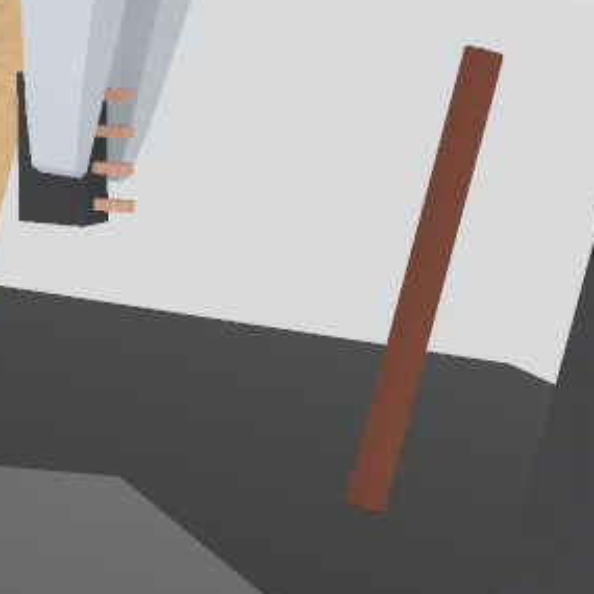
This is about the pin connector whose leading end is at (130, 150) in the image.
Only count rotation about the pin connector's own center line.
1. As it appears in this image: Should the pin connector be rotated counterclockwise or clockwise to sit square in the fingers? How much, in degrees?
Clockwise, 9.8°
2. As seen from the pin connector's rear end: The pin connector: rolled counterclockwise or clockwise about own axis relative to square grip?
Clockwise
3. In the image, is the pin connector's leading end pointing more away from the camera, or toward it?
Toward
